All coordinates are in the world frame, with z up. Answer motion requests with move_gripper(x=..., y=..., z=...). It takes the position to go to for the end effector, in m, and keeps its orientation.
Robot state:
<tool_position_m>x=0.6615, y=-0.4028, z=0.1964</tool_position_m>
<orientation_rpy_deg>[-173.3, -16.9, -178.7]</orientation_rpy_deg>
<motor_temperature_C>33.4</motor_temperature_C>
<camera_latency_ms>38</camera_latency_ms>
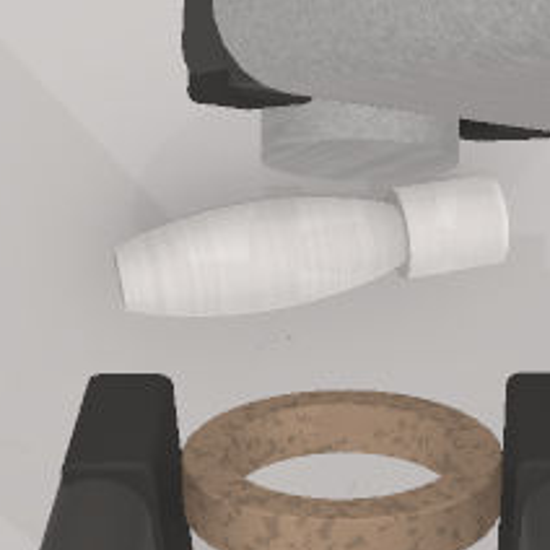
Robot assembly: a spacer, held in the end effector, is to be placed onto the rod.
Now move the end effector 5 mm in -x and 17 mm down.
move_gripper(x=0.6565, y=-0.4028, z=0.1794)
